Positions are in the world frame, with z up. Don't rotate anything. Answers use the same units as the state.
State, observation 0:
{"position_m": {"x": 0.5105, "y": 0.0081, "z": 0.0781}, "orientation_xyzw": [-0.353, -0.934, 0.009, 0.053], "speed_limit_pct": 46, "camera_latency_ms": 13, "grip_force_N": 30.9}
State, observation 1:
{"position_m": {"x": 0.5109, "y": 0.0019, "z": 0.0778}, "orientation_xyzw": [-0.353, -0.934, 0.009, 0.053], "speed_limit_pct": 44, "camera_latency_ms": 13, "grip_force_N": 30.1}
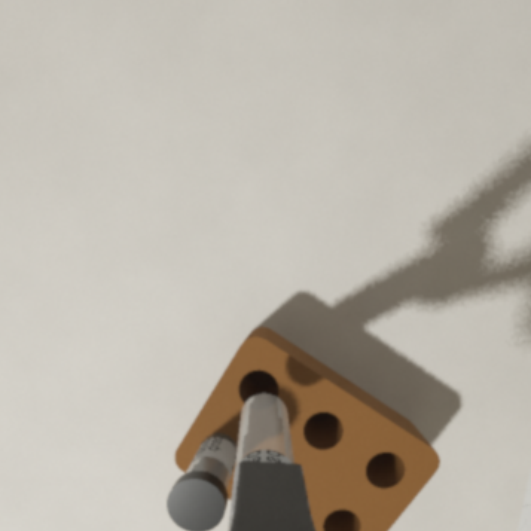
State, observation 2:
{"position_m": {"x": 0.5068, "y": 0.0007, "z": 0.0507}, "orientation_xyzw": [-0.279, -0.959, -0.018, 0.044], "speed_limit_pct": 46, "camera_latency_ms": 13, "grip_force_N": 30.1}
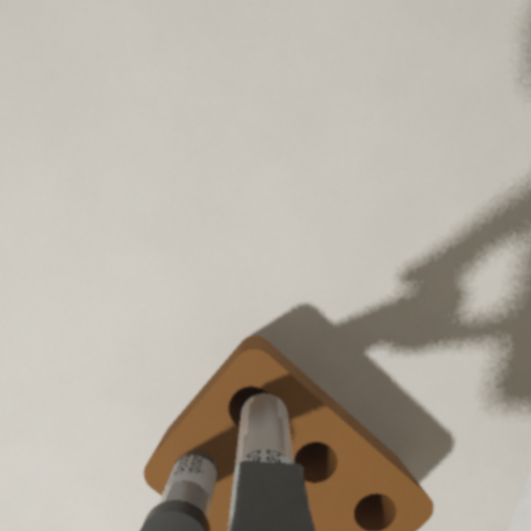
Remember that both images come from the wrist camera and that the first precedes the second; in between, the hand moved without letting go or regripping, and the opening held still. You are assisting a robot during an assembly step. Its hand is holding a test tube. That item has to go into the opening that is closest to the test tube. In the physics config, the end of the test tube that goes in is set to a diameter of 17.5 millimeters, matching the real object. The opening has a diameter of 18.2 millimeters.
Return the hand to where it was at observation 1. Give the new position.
{"x": 0.5109, "y": 0.0019, "z": 0.0778}

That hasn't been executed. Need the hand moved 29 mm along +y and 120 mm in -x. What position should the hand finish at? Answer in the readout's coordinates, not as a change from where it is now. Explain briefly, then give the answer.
Now at {"x": 0.5068, "y": 0.0007, "z": 0.0507}
Move by {"x": -0.1200, "y": 0.0290, "z": 0.0000}
x: 0.5068 - 0.1200 = 0.3868
y: 0.0007 + 0.0290 = 0.0297
z: 0.0507 + 0.0000 = 0.0507
Final answer: {"x": 0.3868, "y": 0.0297, "z": 0.0507}
